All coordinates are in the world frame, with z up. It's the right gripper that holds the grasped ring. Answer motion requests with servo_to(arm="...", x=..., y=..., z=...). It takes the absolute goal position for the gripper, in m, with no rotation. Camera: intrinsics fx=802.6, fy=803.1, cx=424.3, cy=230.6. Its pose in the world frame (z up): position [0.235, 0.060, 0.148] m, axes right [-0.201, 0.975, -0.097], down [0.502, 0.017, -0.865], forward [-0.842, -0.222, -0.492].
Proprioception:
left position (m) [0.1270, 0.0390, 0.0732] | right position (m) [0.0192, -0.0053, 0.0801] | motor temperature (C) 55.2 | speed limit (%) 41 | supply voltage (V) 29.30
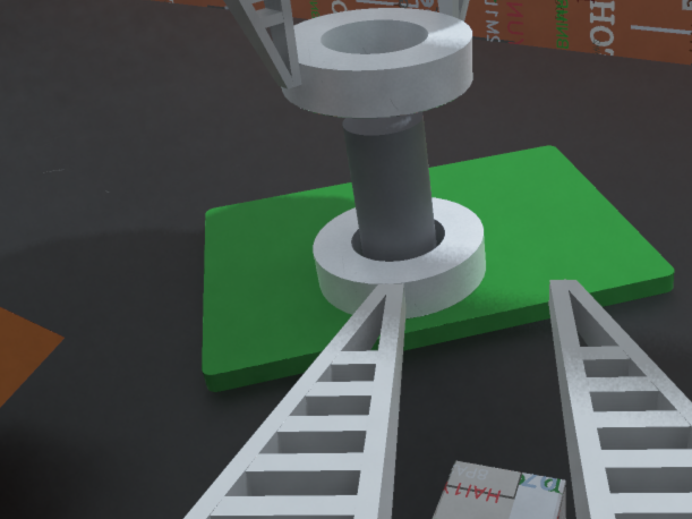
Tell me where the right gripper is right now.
[0.0192, -0.0053, 0.0801]
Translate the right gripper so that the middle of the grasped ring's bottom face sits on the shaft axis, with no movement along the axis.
servo_to(arm="right", x=0.0194, y=-0.0052, z=0.0801)
